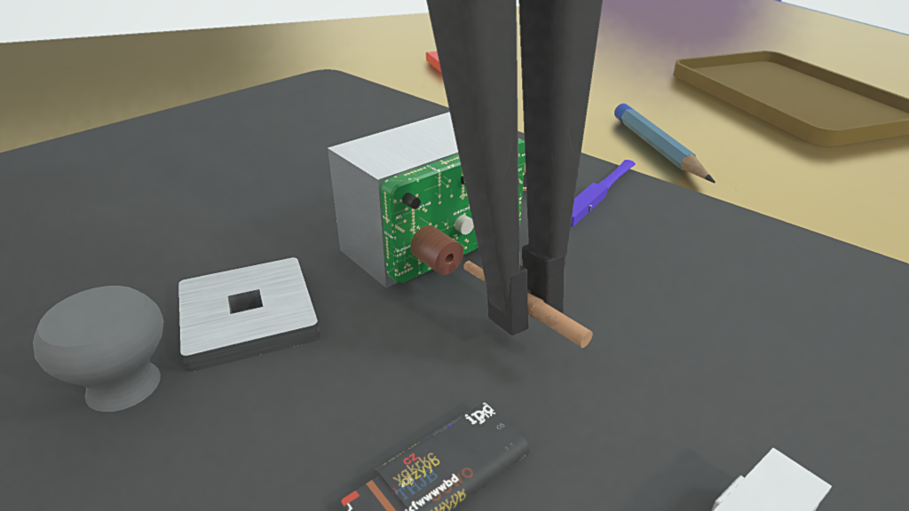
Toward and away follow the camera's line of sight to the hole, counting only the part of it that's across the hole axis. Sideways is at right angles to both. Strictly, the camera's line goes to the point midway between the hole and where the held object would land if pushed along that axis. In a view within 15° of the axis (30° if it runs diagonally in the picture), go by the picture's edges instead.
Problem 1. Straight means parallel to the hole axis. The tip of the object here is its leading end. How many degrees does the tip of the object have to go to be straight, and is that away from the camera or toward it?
2°, away from the camera
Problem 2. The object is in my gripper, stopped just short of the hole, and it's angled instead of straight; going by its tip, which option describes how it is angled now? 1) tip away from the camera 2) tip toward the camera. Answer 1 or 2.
2
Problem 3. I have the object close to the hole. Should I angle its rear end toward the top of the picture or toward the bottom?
Bottom
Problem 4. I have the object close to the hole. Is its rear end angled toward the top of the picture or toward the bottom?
Top
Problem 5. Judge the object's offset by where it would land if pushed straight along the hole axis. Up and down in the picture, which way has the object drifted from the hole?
Up
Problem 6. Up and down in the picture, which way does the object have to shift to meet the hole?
Down
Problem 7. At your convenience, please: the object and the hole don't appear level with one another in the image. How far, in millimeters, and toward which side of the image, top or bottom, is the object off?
Toward the top, 1.7 mm
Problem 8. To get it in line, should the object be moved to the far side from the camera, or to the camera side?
To the camera side, 1.5 mm.
